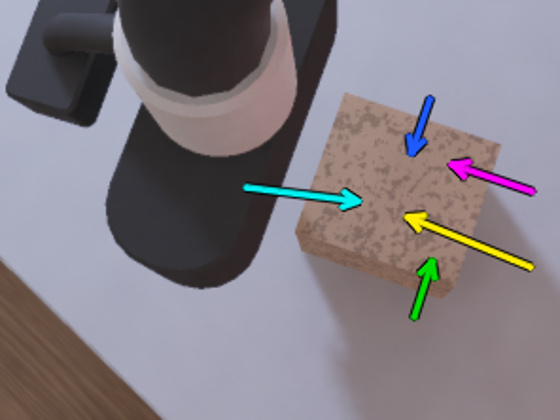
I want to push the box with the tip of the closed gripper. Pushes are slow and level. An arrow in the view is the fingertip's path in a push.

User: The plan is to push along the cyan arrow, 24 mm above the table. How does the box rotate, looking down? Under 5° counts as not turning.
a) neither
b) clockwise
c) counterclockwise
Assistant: a
